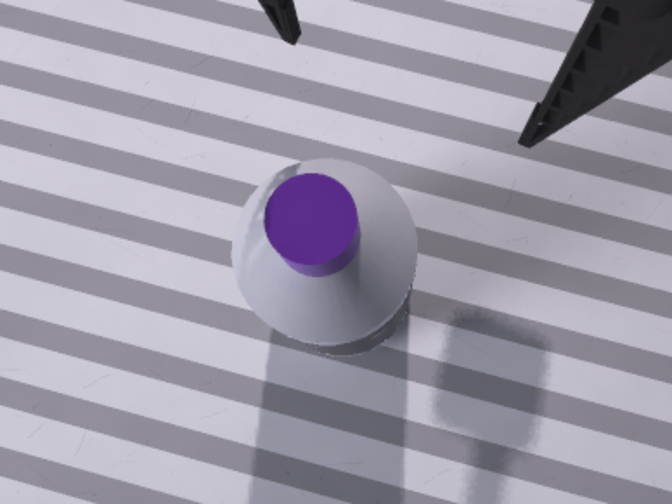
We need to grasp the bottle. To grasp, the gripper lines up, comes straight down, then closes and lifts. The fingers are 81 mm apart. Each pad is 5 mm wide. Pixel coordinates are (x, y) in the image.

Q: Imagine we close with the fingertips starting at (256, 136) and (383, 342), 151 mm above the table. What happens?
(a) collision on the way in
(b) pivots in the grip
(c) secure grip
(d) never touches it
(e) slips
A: c
